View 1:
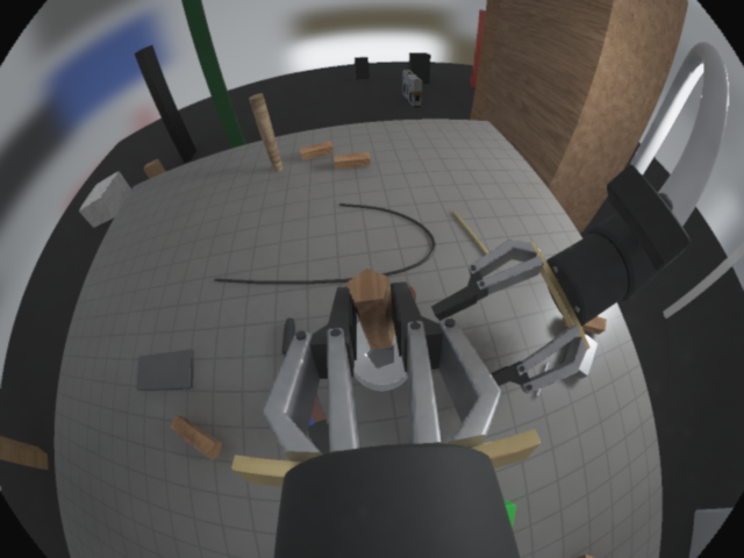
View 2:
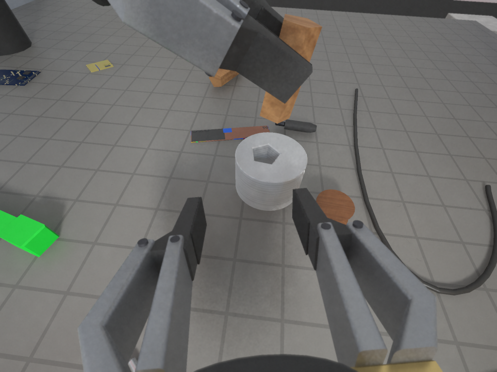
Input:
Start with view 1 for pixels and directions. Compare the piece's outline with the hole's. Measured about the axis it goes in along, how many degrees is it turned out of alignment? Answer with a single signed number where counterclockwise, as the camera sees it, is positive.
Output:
-13 degrees
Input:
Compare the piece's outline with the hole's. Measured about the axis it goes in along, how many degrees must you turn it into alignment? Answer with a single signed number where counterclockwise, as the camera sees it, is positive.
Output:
+13 degrees
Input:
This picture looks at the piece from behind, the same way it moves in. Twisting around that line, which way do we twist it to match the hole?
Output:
Counterclockwise.
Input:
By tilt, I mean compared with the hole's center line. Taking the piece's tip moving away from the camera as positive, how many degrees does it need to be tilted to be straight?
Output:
8°
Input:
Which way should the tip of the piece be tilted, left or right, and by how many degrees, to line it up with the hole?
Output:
Left, 5 degrees
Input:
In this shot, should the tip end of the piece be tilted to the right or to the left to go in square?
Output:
It should be tilted to the left.
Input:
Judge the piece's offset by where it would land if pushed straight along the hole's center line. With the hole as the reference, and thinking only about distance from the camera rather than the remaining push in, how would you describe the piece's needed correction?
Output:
Closer to the camera
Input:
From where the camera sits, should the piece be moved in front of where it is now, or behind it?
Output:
in front
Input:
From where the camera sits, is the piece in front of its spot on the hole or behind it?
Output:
behind
